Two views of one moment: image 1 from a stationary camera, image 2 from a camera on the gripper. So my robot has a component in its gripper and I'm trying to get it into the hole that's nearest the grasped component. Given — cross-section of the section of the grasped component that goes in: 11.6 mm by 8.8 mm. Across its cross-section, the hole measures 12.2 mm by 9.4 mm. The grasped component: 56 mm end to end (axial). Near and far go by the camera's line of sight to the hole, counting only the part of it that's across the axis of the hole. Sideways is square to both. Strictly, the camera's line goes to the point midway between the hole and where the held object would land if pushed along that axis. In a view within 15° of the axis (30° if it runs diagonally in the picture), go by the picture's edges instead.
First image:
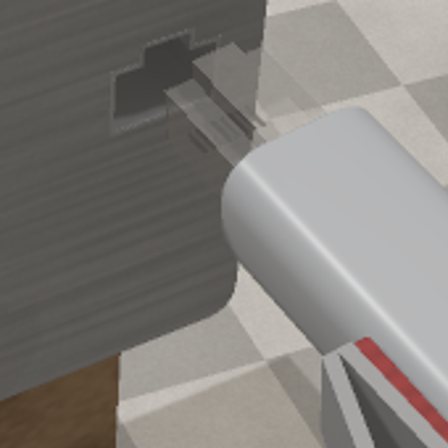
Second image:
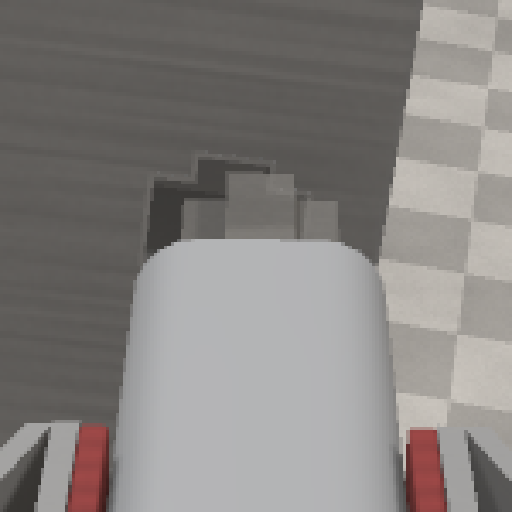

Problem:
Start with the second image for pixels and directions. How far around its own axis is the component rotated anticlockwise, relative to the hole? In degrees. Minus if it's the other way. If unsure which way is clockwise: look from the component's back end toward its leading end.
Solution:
7
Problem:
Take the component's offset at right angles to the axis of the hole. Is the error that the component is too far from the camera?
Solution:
No
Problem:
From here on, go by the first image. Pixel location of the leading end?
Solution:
(213, 92)
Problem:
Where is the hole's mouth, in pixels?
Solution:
(164, 86)
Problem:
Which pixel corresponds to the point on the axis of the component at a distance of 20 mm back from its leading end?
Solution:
(323, 209)
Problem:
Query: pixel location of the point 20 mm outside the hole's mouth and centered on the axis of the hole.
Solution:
(270, 201)
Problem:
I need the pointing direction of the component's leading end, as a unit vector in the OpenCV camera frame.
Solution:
[-0.52, -0.69, 0.50]
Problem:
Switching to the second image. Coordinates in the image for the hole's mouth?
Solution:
(225, 229)
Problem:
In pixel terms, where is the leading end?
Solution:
(260, 238)
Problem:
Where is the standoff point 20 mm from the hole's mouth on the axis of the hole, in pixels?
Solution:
(220, 345)
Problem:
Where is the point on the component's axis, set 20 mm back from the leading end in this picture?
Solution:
(258, 359)
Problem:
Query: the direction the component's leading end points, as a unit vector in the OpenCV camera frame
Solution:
[0.00, -0.47, 0.88]
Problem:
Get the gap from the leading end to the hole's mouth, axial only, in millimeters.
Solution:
5.2
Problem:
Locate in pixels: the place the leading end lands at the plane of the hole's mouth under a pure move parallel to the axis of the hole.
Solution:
(260, 210)
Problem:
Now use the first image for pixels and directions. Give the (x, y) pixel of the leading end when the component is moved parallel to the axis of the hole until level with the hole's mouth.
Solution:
(186, 63)
